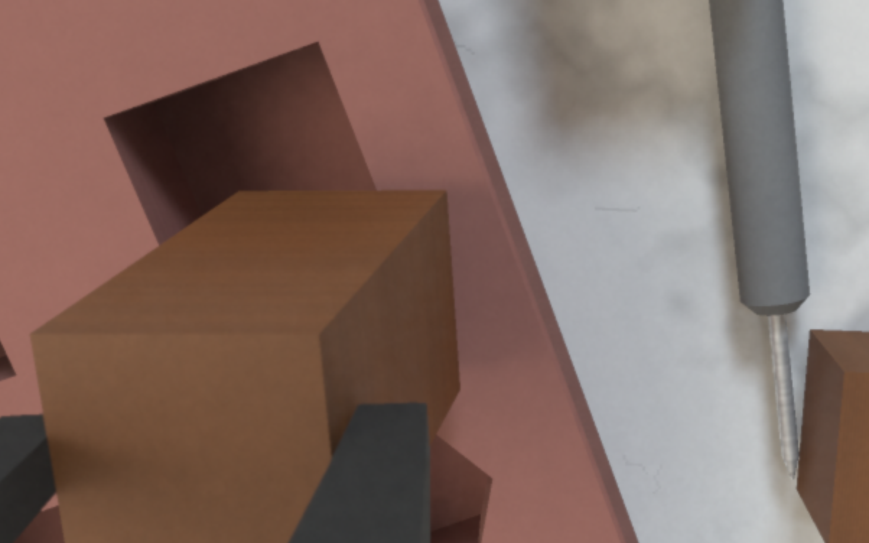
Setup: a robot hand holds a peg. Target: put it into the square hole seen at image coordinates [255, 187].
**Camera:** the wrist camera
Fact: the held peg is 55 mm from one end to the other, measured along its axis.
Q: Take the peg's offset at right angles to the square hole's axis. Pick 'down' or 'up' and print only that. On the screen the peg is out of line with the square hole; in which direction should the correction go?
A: up

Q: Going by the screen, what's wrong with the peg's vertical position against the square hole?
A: It's low

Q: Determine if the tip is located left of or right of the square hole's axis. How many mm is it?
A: Right, 12.1 mm

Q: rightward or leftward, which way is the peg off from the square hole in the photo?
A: rightward

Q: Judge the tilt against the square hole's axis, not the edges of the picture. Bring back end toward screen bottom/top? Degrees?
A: Toward screen top, 5°

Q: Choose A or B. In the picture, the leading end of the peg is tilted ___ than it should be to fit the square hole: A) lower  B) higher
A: B

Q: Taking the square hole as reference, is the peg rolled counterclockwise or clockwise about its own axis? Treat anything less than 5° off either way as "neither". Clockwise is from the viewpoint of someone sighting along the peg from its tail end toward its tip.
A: Clockwise

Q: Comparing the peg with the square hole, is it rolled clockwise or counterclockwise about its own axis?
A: Clockwise

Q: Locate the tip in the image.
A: x=351, y=292

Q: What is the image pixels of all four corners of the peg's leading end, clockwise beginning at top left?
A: x=239, y=191, x=446, y=189, x=460, y=389, x=261, y=388

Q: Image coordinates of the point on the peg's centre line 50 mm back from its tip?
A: x=212, y=447

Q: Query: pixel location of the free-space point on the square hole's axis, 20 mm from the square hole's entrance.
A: x=223, y=210

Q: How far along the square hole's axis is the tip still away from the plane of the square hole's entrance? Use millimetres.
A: Can't tell exactly from nearly end-on: probably 0 to 14 mm. A side view would settle it.

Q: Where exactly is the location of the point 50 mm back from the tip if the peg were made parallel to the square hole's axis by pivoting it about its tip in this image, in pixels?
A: x=289, y=400

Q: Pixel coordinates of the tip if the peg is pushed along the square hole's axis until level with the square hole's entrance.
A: x=356, y=283
